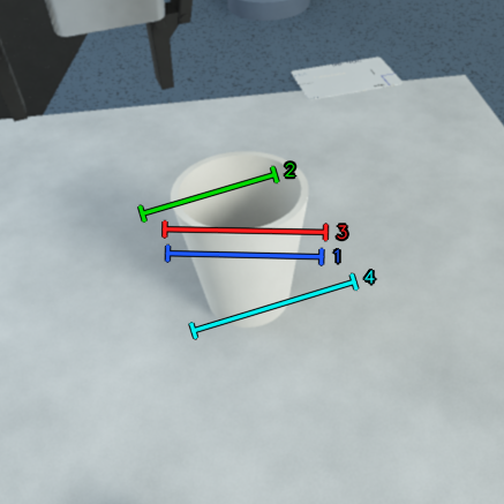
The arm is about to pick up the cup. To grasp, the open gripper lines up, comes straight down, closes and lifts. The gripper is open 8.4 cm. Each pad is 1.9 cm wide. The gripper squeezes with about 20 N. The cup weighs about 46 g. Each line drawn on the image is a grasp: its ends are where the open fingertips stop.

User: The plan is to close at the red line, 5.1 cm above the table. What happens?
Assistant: It's held firmly, and lifts cleanly.
